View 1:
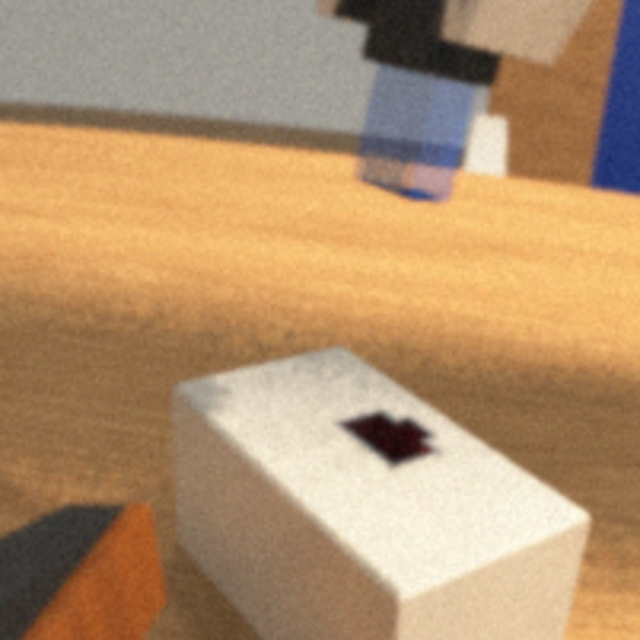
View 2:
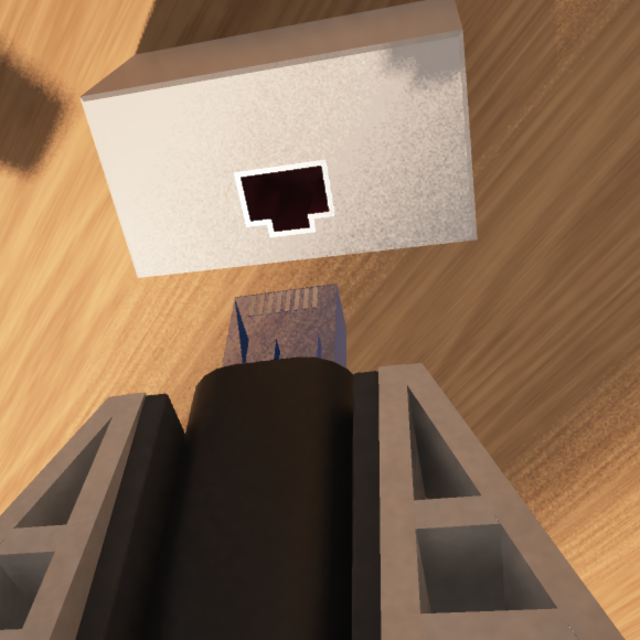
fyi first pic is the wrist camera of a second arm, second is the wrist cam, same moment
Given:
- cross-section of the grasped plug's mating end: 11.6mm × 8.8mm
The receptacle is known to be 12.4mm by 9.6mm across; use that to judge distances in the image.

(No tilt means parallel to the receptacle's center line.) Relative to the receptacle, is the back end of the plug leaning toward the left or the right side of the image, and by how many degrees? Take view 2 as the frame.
Toward the right side, 6 degrees

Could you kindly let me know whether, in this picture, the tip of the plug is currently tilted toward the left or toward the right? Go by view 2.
The tip is tilted toward the left.

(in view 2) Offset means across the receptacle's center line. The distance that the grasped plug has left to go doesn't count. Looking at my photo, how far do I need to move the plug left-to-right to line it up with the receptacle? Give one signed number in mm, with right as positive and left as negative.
-5 mm

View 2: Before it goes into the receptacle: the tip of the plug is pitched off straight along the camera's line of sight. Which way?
Toward the lens

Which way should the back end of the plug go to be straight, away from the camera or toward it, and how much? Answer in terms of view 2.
Toward the camera, 7 degrees.

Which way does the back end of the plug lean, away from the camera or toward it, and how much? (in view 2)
Away from the camera, 7 degrees.
